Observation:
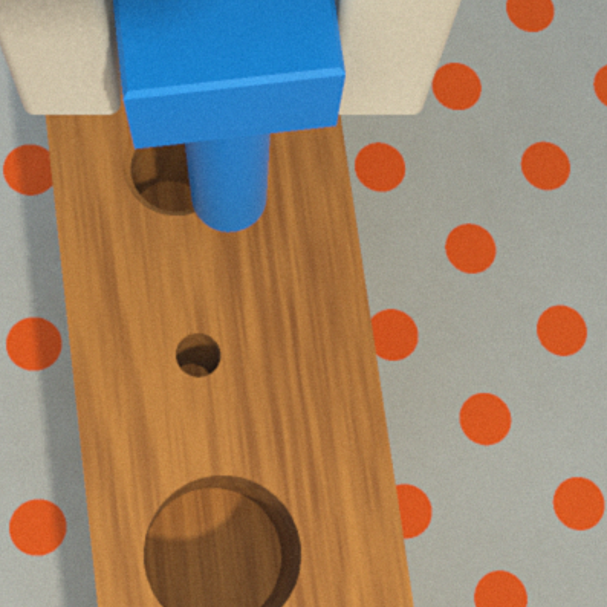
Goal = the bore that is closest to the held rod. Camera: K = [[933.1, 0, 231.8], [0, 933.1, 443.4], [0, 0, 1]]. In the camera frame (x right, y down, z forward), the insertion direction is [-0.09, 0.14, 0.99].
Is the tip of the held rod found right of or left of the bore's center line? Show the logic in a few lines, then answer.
Tip at (229, 196), bore at (174, 166)
Gap along the axis ≈ 2.7 mm
Pushed straight in, it lands at (227, 204)
Its miss has a component of 57.5 px right
Scale that way ≈ 7.23 px/mm
Offset = 57.5 / 7.23 = 8.0 mm
So: Right

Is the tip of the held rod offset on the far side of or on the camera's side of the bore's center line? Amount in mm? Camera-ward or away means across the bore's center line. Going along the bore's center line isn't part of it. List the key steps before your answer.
Tip at (229, 196), bore at (174, 166)
Gap along the axis ≈ 2.7 mm
Pushed straight in, it lands at (227, 204)
Its miss has a component of 29.4 px towards the camera
Scale that way ≈ 6.85 px/mm
Offset = 29.4 / 6.85 = 4.3 mm
So: Camera's side, 4.3 mm

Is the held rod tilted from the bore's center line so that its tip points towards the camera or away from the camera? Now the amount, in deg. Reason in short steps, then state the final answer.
If it were straight, the held rod would be seen about 23° from end-on
It's seen about 26° from end-on
Its back end leans 26 - 23 = 3° away from the camera, so its tip points towards the camera
So: Towards, 3 degrees

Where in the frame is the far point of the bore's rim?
(180, 125)

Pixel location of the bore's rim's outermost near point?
(168, 208)

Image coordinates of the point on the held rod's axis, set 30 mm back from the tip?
(224, 68)

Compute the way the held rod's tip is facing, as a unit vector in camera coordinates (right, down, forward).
[0.01, 0.19, 0.98]
